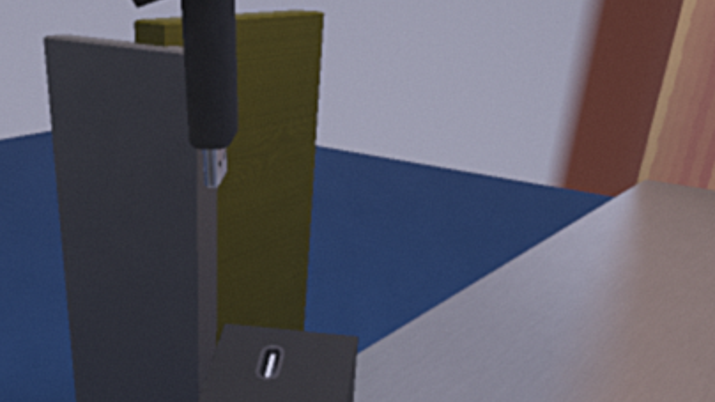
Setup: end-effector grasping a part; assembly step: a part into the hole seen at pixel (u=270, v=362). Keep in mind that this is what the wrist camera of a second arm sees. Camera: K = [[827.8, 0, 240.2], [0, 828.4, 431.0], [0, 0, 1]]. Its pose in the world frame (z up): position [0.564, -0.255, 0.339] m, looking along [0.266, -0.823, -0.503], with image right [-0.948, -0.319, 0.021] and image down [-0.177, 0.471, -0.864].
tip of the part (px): [215, 178]
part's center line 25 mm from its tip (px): [209, 20]
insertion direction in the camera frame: [0.04, 0.71, 0.71]
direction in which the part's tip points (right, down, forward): [0.02, 0.77, 0.63]
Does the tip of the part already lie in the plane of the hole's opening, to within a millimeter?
no
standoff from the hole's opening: 36.5 mm
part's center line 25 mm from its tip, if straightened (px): [205, 26]
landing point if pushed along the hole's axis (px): [226, 343]
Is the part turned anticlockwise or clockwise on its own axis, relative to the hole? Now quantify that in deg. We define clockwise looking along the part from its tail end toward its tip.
0 degrees
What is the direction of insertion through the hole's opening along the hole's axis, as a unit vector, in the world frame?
[0.02, -0.26, -0.96]
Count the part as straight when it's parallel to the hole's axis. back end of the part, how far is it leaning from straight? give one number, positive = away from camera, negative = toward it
+6°
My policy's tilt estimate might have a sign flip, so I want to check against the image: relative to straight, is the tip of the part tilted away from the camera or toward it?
The tip is tilted toward the camera.
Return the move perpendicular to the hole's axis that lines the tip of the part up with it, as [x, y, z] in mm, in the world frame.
[-10.2, 3.1, -1.1]
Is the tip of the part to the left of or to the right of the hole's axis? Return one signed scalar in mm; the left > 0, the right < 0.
8.5
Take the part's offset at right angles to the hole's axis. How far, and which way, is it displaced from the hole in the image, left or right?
8.5 mm left
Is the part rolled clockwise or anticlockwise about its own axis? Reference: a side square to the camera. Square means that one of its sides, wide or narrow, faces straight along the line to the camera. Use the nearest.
clockwise
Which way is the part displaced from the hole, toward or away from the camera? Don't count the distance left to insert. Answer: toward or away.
away
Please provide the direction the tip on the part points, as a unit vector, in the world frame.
[0.01, -0.16, -0.99]
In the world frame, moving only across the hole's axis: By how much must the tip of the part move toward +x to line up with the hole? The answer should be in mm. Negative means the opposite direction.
-10.2
